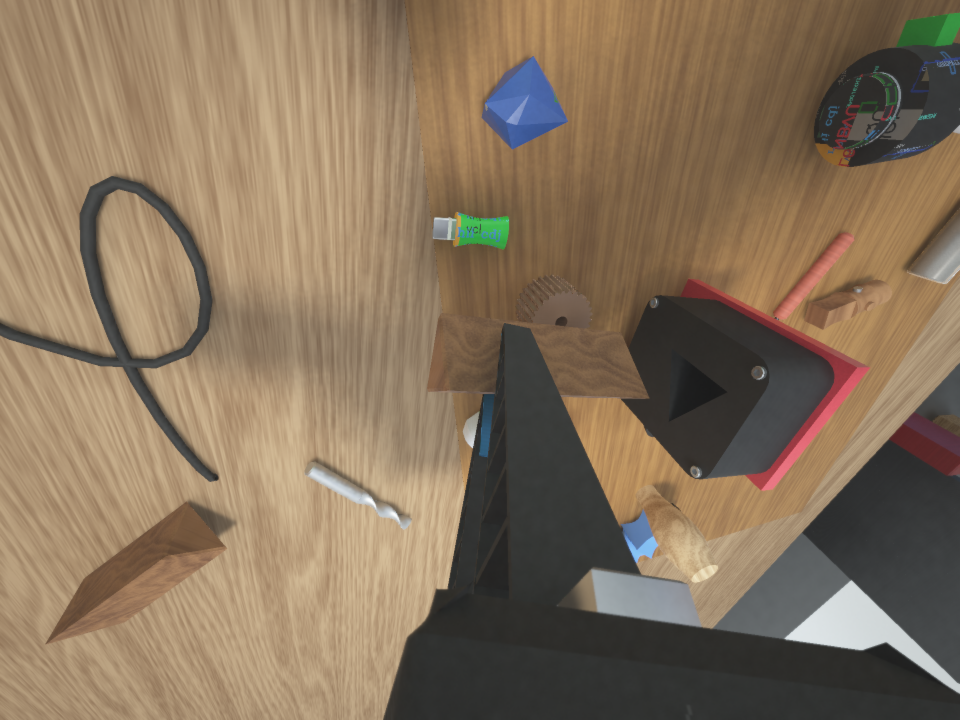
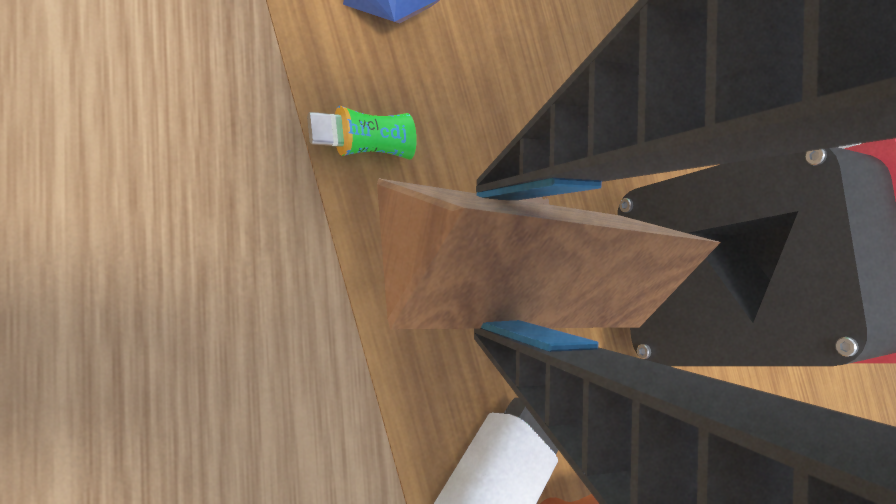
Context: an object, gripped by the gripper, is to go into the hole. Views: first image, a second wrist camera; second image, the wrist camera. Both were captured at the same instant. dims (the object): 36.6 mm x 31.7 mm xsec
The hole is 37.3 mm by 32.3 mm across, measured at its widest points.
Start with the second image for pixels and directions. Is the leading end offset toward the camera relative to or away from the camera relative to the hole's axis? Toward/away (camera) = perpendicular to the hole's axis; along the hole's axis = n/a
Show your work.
The second image: leading end at (659, 261), hole at (743, 255)
The first image: leading end at (623, 376), hole at (687, 387)
Let g be the gap along the axis, d the offset away from the second image's camera, and s the offset downward in the second image
s ≈ 1.9 mm
In the second image it looks 23.1 mm out along the axis: 0.48 g + 0.88 d - 0.01 s = 23.1
In the first image it looks 27.1 mm out along the axis: 0.7 g + 0.51 d + 0.49 s = 27.1
Solving: g = 30.3 mm, d = 9.8 mm
Answer: Away
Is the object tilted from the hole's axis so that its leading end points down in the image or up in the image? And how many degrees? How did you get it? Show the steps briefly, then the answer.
Leading end at (659, 261)
50 mm back along its center line: (539, 250)
If it were straight, that would be at (540, 262)
The difference has a component of 11.4 px up in the image
At about 3.88 px/mm, that's 11.4 / 3.88 = 2.9 mm
Its rear end leans asin(2.9 / 50) = 3° that way, so its leading end points down in the image
Answer: Down, 3°
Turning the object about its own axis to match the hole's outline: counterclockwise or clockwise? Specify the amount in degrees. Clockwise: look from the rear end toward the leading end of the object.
Counterclockwise, 23°
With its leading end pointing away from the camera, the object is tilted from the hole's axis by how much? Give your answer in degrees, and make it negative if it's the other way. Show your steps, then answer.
If it were straight, the object would be seen about 35° from end-on
It's seen about 36° from end-on
Its rear end leans 36 - 35 = 1° away from the camera, so its leading end points toward the camera
Answer: -1
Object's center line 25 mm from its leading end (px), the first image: (578, 373)
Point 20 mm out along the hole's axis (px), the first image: (653, 387)
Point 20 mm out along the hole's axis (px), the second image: (708, 255)
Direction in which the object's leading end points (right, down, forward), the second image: [0.81, 0.07, 0.58]
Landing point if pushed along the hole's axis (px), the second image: (714, 261)
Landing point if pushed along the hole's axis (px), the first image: (673, 376)
